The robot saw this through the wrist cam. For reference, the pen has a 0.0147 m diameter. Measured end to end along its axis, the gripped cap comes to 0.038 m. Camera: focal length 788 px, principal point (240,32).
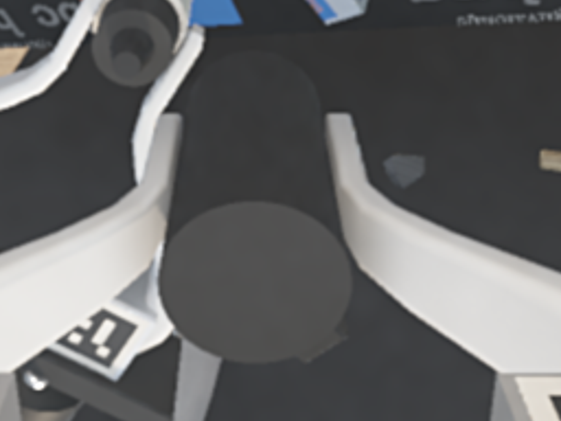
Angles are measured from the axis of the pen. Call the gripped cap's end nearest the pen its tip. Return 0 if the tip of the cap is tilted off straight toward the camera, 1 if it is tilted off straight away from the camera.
0
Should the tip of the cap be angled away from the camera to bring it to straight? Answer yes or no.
yes
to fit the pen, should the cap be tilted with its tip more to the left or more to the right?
left
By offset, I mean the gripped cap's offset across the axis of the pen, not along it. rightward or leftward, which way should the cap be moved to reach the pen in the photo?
leftward
